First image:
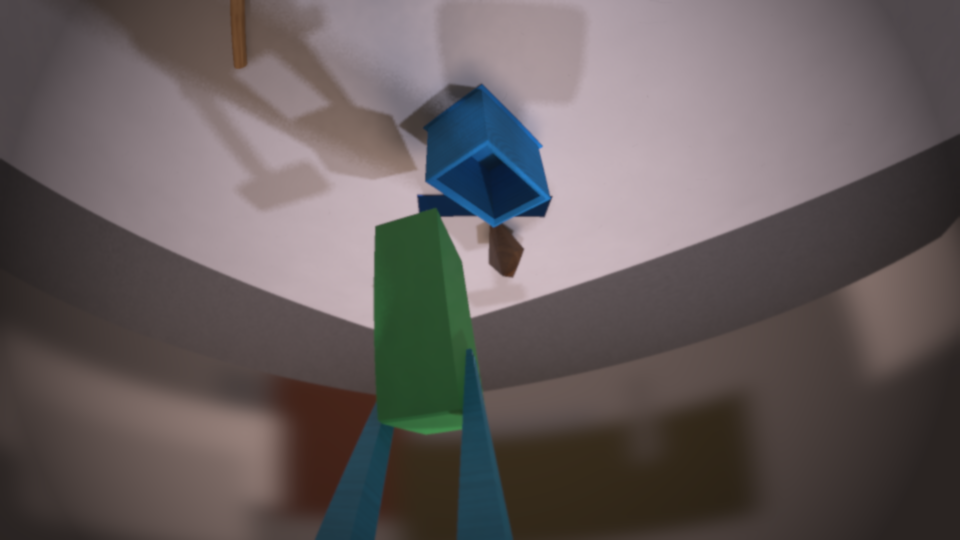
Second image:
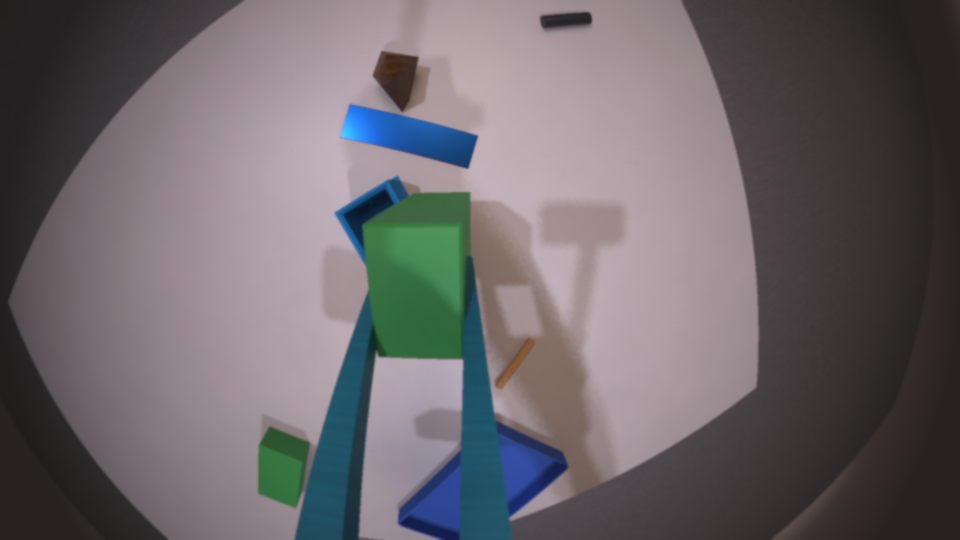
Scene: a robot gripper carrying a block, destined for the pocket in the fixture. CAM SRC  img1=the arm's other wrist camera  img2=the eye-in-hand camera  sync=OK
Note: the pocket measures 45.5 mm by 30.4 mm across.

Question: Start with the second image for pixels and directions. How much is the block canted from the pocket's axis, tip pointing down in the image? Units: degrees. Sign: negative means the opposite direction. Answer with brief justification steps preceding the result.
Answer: Tip at (443, 233)
50 mm back along its center line: (430, 262)
If it were straight, that would be at (444, 254)
The difference has a component of 7.7 px down in the image
At about 2.54 px/mm, that's 7.7 / 2.54 = 3.0 mm
Its rear end leans asin(3.0 / 50) = 3° that way, so its tip points up in the image
So: -3
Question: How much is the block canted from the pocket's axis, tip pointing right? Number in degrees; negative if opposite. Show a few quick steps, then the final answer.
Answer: Tip at (443, 233)
50 mm back along its center line: (430, 262)
If it were straight, that would be at (444, 254)
The difference has a component of 14.1 px left
At about 2.6 px/mm, that's 14.1 / 2.6 = 5.4 mm
Its rear end leans asin(5.4 / 50) = 6° that way, so its tip points right
So: +6
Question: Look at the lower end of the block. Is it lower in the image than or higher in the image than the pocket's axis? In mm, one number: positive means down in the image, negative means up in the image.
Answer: -3.2
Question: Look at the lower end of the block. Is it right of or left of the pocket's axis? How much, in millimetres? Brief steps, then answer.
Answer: Tip at (443, 233), pocket at (382, 235)
Gap along the axis ≈ 22.3 mm
Pushed straight in, it lands at (443, 227)
Its miss has a component of 61.1 px right
Scale that way ≈ 1.7 px/mm
Offset = 61.1 / 1.7 = 35.9 mm
So: 35.9 mm right
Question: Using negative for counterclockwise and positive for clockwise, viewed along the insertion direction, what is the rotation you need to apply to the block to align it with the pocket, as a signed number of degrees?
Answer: -28°
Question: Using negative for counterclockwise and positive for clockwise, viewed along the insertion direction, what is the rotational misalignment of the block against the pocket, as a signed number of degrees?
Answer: +28°
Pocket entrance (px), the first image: (491, 190)
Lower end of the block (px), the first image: (421, 243)
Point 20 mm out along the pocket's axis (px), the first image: (494, 223)
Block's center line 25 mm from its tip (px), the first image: (425, 288)
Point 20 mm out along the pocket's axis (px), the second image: (376, 241)
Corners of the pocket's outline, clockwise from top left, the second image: (341, 215), (385, 188), (423, 255), (380, 279)
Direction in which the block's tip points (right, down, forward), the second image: [0.00, -0.32, 0.95]
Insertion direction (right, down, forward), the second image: [-0.11, -0.26, 0.96]
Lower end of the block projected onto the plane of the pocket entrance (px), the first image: (423, 207)
